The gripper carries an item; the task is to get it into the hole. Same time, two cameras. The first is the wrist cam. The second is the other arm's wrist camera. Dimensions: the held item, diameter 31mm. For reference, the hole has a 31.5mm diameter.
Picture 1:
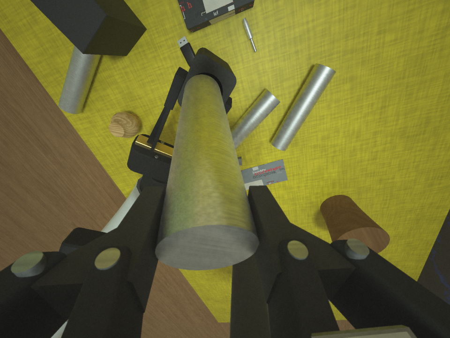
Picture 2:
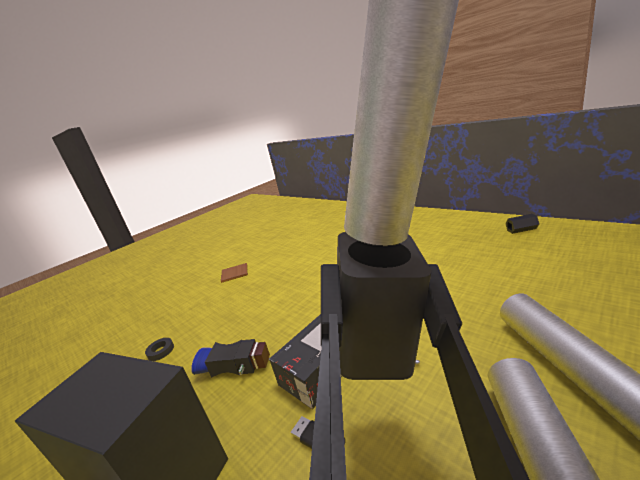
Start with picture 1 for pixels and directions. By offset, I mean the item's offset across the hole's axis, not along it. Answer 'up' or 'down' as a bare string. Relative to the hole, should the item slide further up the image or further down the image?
down
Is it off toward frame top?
Yes
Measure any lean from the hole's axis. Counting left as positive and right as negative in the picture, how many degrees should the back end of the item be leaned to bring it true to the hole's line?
2°
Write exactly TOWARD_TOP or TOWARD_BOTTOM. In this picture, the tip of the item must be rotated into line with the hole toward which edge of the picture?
TOWARD_BOTTOM
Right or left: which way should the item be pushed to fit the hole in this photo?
It should be pushed to the right.
